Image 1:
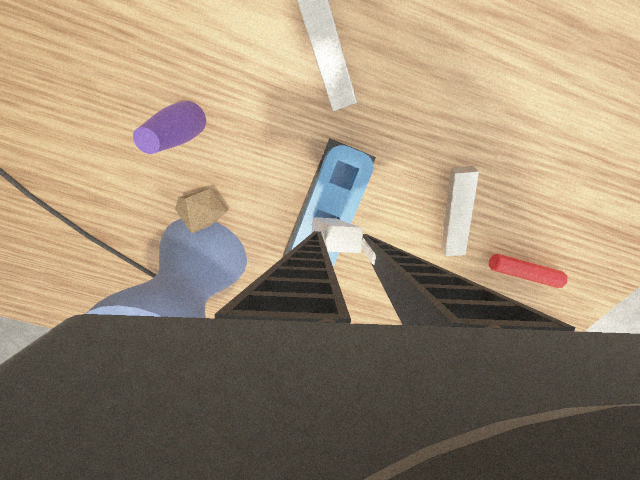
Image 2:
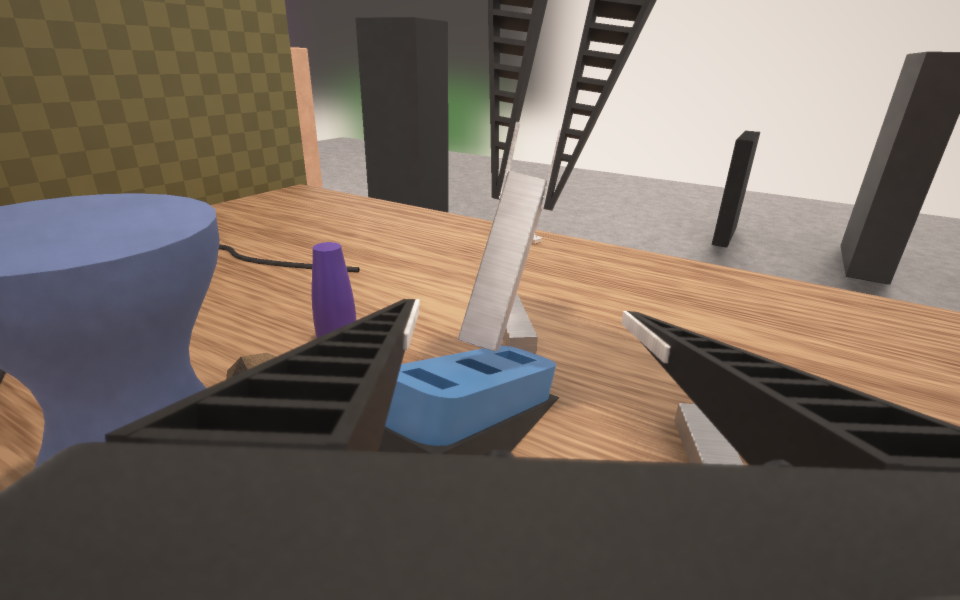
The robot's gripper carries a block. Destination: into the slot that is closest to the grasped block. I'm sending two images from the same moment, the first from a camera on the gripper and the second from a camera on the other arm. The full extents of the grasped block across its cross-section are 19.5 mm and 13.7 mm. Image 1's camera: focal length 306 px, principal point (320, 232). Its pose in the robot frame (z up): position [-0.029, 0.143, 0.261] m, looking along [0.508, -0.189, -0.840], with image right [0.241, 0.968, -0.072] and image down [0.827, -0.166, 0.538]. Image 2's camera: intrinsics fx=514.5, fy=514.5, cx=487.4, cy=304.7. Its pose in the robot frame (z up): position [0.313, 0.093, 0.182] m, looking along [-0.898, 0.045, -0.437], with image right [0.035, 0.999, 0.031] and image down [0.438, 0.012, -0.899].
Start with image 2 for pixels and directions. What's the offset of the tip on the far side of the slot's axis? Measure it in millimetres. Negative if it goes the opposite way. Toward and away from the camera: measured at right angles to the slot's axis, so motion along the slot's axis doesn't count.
-1.2

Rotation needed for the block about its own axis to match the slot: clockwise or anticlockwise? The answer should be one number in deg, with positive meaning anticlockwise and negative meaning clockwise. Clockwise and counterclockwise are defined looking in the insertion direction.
-17

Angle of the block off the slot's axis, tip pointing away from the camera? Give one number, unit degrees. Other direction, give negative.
-8

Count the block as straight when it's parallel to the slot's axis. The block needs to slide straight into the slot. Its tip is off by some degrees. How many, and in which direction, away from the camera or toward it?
8 degrees, toward the camera.

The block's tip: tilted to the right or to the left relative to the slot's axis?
Left

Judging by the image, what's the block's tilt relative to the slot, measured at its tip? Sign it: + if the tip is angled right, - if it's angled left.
-4°
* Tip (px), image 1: (324, 226)
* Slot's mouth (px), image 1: (325, 221)
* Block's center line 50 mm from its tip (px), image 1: (333, 232)
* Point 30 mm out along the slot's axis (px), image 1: (328, 230)
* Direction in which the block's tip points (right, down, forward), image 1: [-0.11, -0.10, 0.99]
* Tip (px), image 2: (478, 344)
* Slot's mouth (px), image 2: (478, 366)
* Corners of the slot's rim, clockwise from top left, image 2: (453, 361), (469, 358), (503, 370), (488, 375)
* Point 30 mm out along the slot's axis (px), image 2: (491, 308)
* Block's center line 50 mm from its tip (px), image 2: (507, 248)
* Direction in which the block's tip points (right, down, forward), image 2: [-0.29, 0.96, 0.02]
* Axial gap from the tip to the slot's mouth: 11.0 mm
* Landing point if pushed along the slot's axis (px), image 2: (474, 365)
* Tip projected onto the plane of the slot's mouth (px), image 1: (323, 223)
